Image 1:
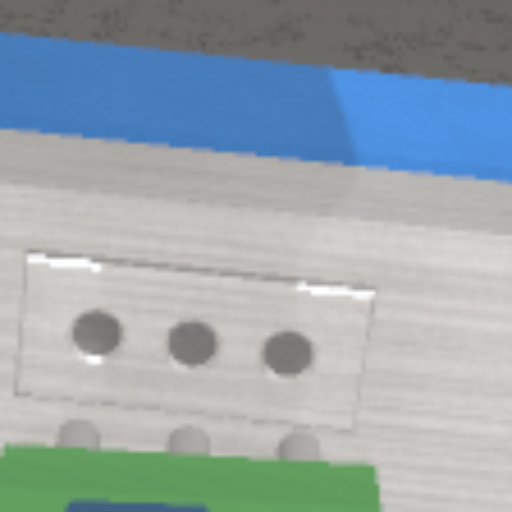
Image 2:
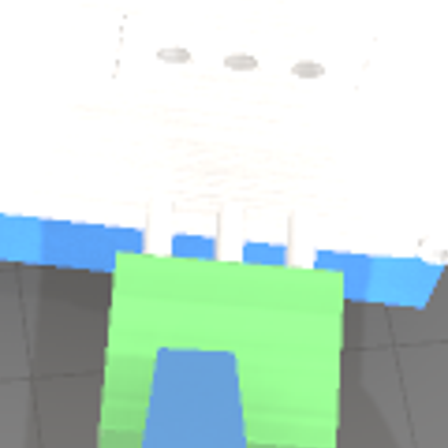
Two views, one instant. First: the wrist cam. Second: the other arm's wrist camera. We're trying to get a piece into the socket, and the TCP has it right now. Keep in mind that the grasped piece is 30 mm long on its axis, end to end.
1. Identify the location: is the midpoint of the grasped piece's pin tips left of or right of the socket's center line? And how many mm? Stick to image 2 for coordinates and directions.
Right, 0.2 mm
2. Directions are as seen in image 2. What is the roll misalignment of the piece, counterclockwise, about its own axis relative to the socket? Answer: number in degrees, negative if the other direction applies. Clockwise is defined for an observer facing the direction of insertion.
3
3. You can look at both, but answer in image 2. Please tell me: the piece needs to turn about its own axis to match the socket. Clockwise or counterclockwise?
Clockwise
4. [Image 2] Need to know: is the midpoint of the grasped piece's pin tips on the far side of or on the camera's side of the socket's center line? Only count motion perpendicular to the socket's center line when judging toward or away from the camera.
Camera's side
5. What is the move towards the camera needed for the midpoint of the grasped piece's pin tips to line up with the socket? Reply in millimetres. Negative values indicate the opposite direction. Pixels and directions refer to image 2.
-3.0
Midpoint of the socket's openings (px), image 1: [192, 346]
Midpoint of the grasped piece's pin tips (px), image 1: [189, 444]
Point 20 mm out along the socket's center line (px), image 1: [186, 472]
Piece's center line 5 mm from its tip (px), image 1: [187, 480]
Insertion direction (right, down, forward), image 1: [0.05, -0.37, 0.93]
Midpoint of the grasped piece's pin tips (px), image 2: [231, 209]
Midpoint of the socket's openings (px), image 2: [240, 65]
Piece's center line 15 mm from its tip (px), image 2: [223, 328]
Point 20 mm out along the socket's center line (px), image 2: [230, 213]
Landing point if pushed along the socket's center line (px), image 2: [243, 51]
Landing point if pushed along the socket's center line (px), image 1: [194, 313]
